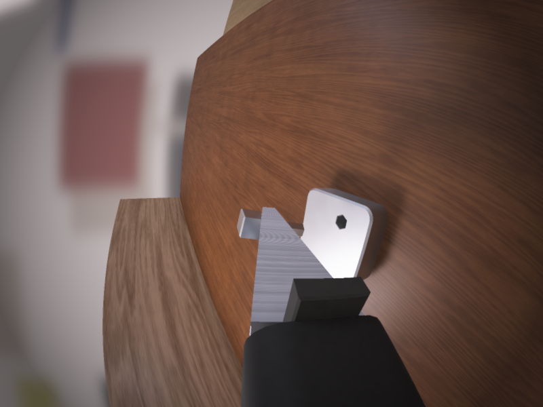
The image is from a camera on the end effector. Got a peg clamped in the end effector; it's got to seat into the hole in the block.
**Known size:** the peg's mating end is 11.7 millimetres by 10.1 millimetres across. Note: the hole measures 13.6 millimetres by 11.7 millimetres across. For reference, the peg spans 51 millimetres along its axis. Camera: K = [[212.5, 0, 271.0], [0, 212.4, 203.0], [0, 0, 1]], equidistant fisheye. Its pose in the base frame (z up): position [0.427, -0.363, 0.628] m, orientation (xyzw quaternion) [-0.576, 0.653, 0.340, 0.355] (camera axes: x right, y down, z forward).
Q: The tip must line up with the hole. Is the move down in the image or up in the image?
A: up
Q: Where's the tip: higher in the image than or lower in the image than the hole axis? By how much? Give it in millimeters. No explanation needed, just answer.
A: 2 mm lower
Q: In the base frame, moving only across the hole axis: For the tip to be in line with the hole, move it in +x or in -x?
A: +x
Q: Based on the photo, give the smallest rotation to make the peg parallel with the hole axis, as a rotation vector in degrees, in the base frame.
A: [10, -12, 0]
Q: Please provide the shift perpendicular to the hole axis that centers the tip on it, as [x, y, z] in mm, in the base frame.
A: [2.8, -11.0, 0.0]
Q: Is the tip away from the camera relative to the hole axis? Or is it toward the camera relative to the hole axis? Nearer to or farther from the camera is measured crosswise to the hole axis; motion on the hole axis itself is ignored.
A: away
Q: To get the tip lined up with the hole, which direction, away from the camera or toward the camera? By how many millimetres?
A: 11 mm toward
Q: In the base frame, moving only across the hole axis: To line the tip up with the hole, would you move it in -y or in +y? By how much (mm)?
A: 11 mm -y
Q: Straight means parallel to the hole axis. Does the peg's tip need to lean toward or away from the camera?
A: It needs to lean away from the camera.
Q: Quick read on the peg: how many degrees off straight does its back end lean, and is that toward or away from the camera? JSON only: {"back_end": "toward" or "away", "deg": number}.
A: {"back_end": "away", "deg": 9.1}
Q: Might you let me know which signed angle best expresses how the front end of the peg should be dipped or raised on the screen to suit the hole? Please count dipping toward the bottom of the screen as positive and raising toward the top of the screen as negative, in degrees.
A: -12.9°
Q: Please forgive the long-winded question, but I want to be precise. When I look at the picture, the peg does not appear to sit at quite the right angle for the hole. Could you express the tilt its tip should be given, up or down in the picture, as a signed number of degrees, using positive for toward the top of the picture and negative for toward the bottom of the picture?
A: +12.9°
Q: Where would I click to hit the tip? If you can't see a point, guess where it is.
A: (300, 230)
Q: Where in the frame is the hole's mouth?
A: (340, 222)
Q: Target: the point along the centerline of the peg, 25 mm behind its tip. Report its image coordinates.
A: (272, 226)
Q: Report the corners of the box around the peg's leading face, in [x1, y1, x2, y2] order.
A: [297, 223, 304, 236]
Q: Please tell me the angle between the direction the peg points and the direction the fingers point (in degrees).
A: 79.7
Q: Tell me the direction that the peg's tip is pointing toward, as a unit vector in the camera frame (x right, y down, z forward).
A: [0.93, 0.16, 0.34]
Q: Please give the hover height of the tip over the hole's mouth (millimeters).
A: 38
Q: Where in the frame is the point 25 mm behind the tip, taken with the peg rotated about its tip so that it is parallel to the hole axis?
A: (274, 233)
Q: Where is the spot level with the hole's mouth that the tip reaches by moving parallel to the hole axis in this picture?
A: (332, 225)
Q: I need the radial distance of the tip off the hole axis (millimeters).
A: 11
